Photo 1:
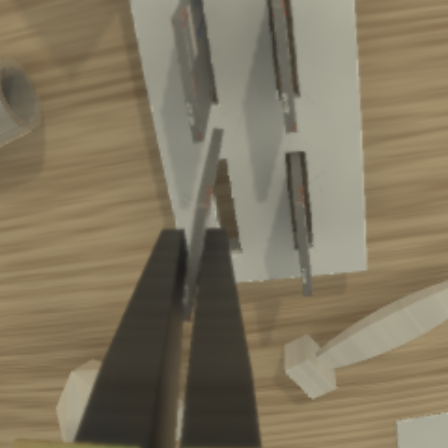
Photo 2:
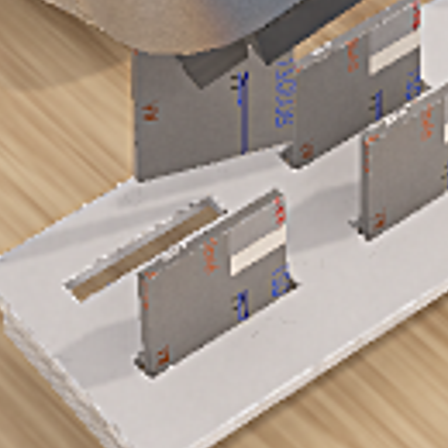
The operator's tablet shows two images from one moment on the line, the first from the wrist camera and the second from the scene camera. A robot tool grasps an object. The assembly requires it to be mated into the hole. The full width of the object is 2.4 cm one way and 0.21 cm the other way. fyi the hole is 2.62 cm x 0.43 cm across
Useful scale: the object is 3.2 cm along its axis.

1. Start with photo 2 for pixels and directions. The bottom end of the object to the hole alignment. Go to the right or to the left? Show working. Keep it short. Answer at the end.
Leading end at [213, 159], hole at [145, 247]
Gap along the axis ≈ 9.0 mm
Pushed straight in, it lands at [215, 199]
Its miss has a component of 72.4 px to the right
Scale that way ≈ 6.81 px/mm
Offset = 72.4 / 6.81 = 10.6 mm
Final answer: left
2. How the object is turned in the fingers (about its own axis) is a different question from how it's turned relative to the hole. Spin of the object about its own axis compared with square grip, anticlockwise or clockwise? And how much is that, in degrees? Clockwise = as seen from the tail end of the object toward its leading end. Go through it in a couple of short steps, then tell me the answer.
Across its leading end, its midline runs from [135, 179] to [289, 138]
Square in the fingers, that would run from [142, 190] to [282, 127]
So it's rolled about 12° clockwise
Final answer: clockwise, 12°
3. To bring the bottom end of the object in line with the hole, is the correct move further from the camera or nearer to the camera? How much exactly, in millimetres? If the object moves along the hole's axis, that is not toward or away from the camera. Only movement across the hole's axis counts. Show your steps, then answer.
Photo 2: leading end at [213, 159], hole at [145, 247]
Photo 1: leading end at [210, 180], hole at [225, 210]
Let g be the gap along the axis, d the offset away from photo 2's camera, and s the offset to the right in photo 2
s ≈ 10.6 mm
In photo 2 it looks 11.7 mm out along the axis: 0.64 g + 0.77 d - 0.01 s = 11.7
In photo 1 it looks -5.8 mm out along the axis: 0.54 g - 0.29 d - 0.79 s = -5.8
Solving: g = 9.0 mm, d = 7.9 mm
Final answer: nearer, 7.9 mm
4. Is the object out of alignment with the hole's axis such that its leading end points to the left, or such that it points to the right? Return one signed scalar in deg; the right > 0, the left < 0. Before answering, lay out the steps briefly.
Leading end at [213, 159]
10 mm back along its center line: [213, 110]
If it were straight, that would be at [210, 112]
The difference has a component of 3.0 px to the right
At about 6.94 px/mm, that's 3.0 / 6.94 = 0.4 mm
Its tail end leans asin(0.4 / 10) = 2° that way, so its leading end points to the left
Final answer: -2
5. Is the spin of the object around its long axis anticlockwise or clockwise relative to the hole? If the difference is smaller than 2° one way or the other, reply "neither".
clockwise
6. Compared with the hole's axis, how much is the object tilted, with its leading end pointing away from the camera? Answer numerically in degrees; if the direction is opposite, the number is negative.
-2
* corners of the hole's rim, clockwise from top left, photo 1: [206, 161], [226, 159], [242, 254], [224, 256]
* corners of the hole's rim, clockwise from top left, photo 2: [62, 282], [208, 194], [226, 212], [80, 301]
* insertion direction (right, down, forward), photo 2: [0.01, 0.78, 0.63]
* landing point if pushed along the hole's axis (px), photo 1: [213, 160]
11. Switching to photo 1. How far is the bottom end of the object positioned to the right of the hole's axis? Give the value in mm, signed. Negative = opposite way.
-4.1
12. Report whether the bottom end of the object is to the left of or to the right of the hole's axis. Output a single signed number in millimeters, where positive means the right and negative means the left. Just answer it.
-4.1
